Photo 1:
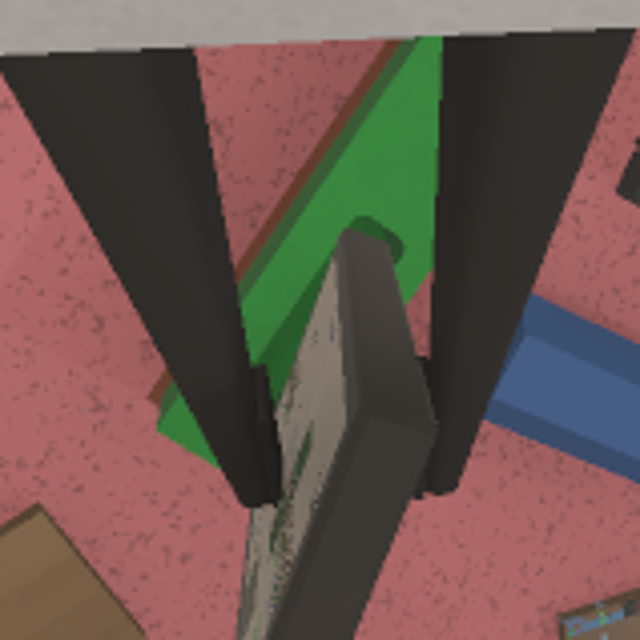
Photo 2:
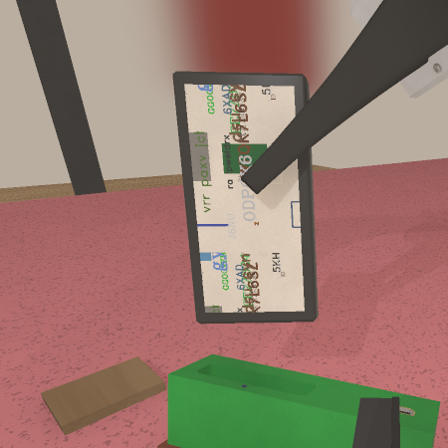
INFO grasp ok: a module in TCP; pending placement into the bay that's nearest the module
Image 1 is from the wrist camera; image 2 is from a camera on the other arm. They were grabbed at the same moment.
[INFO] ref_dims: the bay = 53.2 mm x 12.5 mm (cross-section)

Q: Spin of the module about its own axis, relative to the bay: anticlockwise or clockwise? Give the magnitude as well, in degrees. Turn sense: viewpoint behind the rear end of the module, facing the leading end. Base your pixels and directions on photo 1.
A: anticlockwise, 15 degrees
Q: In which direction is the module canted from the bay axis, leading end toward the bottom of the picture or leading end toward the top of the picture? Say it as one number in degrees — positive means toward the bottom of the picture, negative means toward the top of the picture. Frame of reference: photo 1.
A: -6
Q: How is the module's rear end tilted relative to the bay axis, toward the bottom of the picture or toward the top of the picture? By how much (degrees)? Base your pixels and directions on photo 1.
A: down, 6 degrees
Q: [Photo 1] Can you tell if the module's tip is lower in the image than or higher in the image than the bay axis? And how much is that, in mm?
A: 0 mm
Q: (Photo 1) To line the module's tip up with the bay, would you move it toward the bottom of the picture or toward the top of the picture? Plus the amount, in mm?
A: 0 mm
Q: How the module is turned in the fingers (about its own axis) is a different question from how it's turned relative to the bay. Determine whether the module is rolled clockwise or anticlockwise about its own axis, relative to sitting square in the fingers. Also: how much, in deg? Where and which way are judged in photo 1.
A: clockwise, 23 degrees
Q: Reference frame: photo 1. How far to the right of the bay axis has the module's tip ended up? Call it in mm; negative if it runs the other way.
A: 0
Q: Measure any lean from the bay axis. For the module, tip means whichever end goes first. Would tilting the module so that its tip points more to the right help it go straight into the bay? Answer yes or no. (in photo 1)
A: no
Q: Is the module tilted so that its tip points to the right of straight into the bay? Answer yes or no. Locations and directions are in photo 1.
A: yes
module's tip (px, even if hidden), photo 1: (320, 359)
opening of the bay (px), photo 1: (311, 335)
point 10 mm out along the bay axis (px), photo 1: (314, 343)
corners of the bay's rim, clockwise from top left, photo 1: (359, 209), (410, 244), (264, 456), (212, 424)
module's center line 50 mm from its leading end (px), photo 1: (321, 457)
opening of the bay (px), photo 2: (256, 378)
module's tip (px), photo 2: (259, 321)
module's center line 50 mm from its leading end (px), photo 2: (251, 202)
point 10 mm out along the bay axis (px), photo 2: (257, 357)
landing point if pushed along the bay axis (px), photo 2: (256, 378)
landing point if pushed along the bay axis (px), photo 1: (309, 335)
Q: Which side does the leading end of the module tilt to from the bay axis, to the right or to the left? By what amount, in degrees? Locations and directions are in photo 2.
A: right, 6 degrees
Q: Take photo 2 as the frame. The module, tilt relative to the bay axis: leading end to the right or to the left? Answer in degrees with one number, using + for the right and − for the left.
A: 6
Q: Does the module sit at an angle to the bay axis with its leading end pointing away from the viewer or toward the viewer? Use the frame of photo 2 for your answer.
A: toward
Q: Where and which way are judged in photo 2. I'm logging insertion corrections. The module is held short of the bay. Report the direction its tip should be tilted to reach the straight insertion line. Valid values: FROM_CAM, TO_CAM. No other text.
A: FROM_CAM
